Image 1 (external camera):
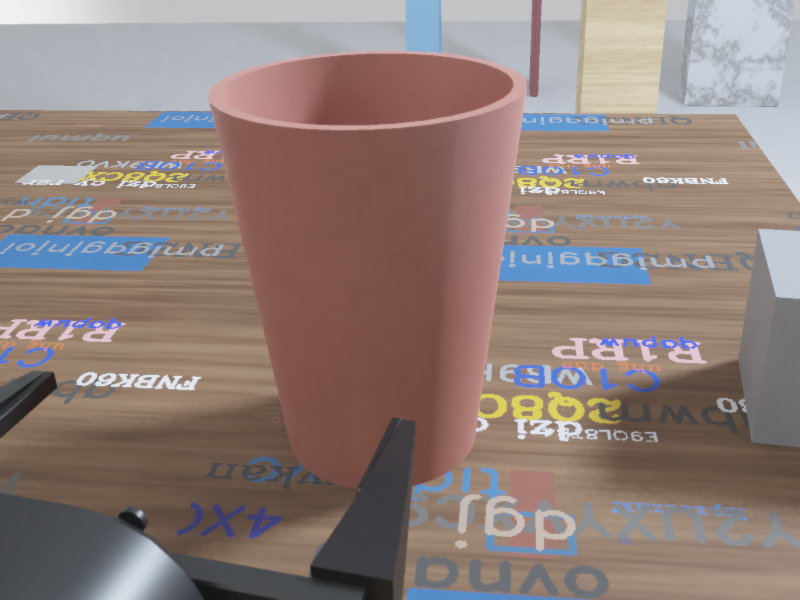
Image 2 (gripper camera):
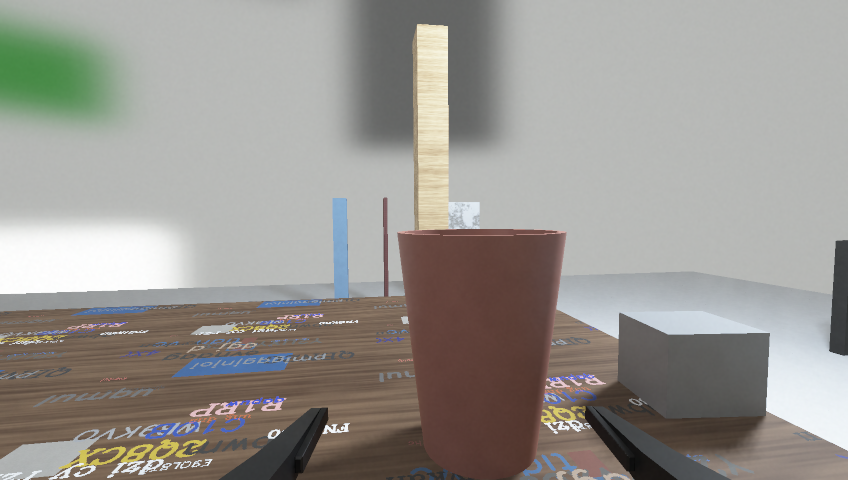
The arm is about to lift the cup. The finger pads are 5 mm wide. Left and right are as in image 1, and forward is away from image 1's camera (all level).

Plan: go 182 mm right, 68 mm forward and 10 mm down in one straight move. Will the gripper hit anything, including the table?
Yes
